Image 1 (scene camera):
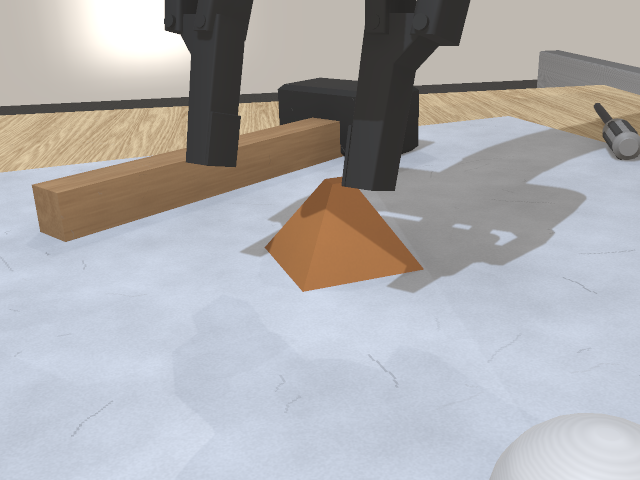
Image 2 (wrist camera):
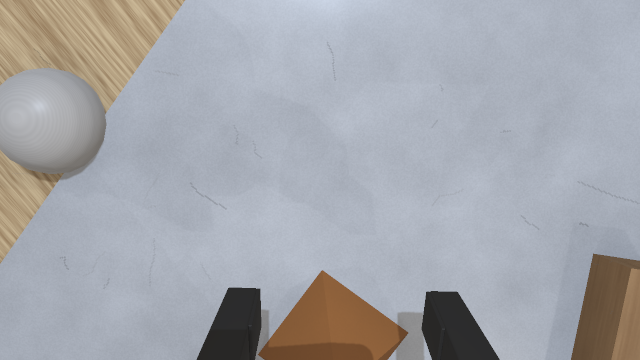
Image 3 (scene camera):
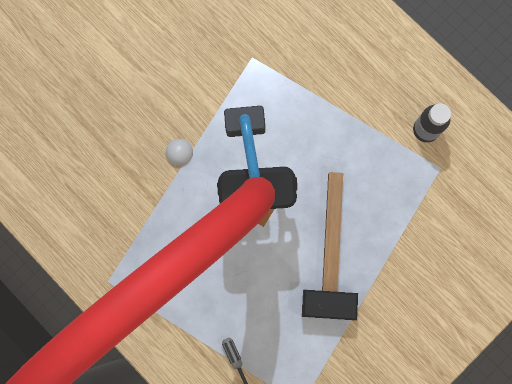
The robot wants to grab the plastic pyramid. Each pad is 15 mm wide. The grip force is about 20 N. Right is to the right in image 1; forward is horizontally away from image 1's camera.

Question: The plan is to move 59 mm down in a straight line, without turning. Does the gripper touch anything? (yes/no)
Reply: yes
